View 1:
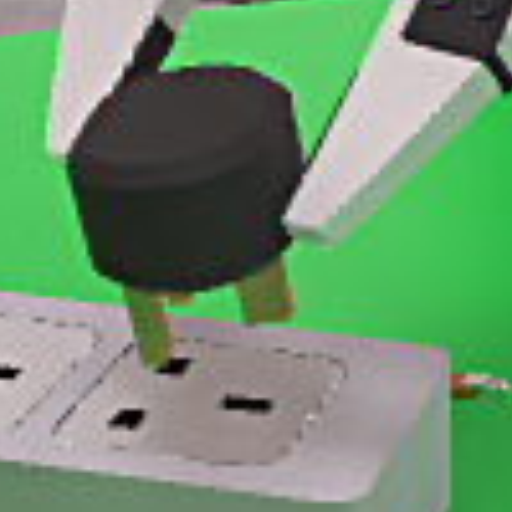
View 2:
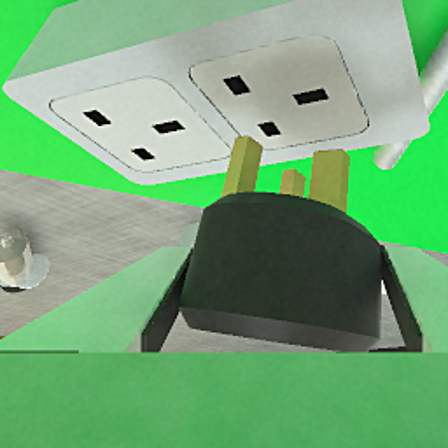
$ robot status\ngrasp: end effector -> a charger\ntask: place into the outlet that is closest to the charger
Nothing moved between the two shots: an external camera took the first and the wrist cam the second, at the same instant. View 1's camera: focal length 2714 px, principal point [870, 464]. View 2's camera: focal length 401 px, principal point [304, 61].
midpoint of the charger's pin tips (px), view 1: [226, 322]
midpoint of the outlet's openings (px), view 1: [204, 399]
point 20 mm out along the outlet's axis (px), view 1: [201, 293]
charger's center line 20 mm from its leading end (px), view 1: [201, 217]
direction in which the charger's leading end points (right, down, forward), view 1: [0.09, 0.85, 0.51]
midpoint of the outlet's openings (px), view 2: [285, 102]
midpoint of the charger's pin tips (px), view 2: [305, 154]
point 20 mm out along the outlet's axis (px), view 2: [282, 167]
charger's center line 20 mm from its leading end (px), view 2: [294, 239]
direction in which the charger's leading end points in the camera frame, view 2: [0.12, -0.82, 0.56]
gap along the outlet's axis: 16.1 mm
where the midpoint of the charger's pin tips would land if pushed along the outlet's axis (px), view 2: [305, 103]
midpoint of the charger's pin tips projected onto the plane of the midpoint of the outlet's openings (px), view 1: [228, 408]
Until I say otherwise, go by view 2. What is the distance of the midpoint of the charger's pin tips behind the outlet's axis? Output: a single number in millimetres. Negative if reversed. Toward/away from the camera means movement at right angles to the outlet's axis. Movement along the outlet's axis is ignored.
0.2
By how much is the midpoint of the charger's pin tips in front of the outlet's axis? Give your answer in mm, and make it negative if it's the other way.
-0.2
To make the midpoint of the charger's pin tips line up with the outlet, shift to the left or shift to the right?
left
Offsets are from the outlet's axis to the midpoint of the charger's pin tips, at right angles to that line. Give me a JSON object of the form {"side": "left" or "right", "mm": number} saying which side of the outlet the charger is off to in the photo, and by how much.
{"side": "right", "mm": 5.6}
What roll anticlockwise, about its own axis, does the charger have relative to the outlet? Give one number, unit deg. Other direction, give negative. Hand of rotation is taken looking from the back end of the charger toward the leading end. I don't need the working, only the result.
9
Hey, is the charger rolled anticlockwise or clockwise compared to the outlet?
anticlockwise
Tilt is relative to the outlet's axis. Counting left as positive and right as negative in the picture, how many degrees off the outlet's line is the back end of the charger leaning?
7°
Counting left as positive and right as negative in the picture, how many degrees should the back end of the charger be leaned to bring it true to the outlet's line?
-7°
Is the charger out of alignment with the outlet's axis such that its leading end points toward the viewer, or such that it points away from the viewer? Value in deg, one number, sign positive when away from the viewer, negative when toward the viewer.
-8
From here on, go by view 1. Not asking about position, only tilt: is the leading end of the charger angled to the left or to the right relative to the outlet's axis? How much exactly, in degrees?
10 deg right
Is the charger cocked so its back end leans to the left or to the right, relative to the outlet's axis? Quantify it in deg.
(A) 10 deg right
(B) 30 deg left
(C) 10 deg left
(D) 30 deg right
C
